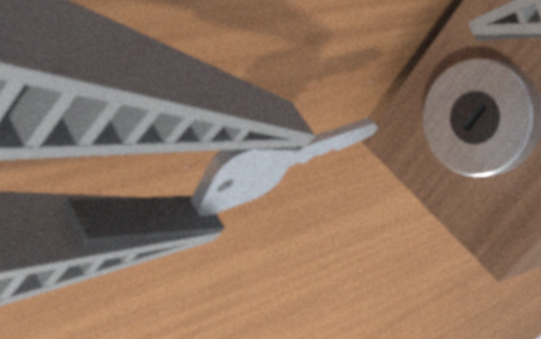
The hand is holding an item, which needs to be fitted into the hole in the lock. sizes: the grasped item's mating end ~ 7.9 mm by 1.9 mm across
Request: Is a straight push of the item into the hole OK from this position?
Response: No. Tilt the item's tail end 13 deg up in the image and 12 deg toward the camera, pivoting on its tip. Roll it 8 deg counterclockwise, as seen from its tail end. Move the item 2.4 mm up in the image and 8.3 mm toward the camera. Then slide it straight in.
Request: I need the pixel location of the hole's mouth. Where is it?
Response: [474, 117]
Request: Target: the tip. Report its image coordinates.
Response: [373, 128]
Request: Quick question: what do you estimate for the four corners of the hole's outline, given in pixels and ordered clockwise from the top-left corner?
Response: [481, 102], [487, 107], [467, 132], [461, 127]
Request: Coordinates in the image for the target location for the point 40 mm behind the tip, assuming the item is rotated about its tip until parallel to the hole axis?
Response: [260, 129]
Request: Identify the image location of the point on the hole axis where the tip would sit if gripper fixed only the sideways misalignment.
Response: [404, 117]
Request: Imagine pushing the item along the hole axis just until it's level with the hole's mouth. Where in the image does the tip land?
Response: [444, 127]
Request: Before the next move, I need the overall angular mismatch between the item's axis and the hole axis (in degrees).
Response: 18 deg
